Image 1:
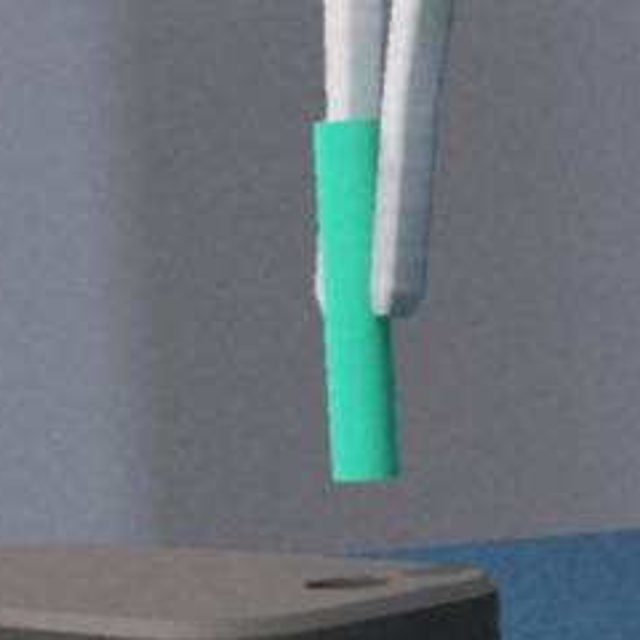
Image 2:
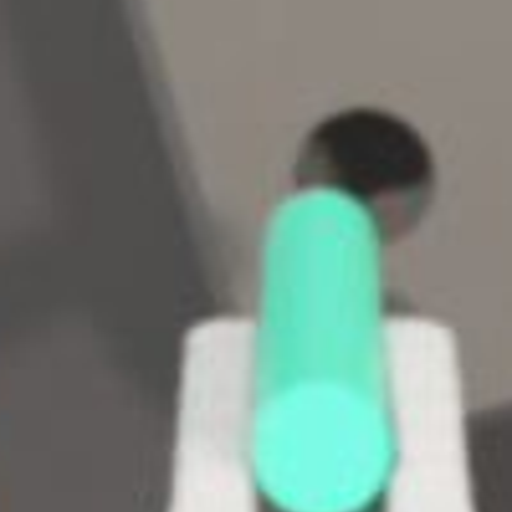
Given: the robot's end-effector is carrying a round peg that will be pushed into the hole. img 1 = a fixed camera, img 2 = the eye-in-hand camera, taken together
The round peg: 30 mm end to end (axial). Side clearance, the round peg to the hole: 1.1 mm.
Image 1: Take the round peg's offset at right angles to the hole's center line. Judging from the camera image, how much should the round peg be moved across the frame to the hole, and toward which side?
2.1 mm toward the left
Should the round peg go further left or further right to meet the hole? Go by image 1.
left
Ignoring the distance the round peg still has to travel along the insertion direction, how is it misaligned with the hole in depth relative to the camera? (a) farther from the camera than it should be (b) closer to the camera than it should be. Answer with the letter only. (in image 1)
b
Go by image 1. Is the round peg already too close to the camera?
Yes
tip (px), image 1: [366, 477]
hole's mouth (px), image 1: [347, 583]
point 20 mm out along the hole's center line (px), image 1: [337, 353]
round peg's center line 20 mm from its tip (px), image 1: [354, 243]
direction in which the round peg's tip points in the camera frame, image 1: [0.06, 0.99, 0.14]
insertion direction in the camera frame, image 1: [0.05, 0.99, 0.15]
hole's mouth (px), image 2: [364, 178]
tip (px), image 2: [320, 244]
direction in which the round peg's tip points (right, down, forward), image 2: [0.02, -0.03, 1.00]
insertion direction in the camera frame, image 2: [0.04, -0.03, 1.00]
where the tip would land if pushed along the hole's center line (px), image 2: [322, 196]
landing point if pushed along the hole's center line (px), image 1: [371, 584]
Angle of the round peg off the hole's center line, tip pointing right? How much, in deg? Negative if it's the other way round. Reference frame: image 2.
-0.9
